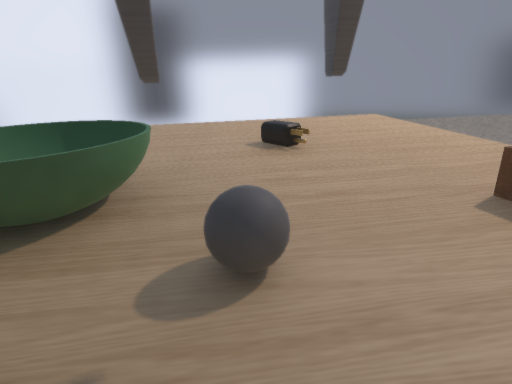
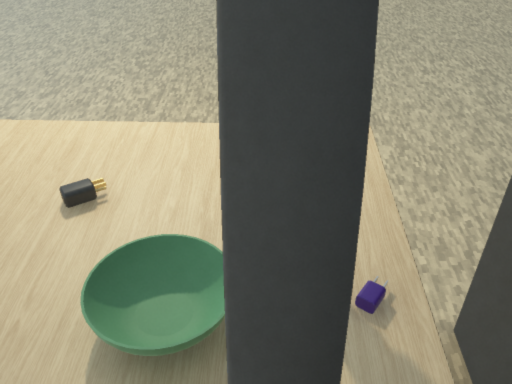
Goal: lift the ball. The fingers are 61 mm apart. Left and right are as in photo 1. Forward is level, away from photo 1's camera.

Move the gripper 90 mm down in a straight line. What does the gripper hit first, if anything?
The table
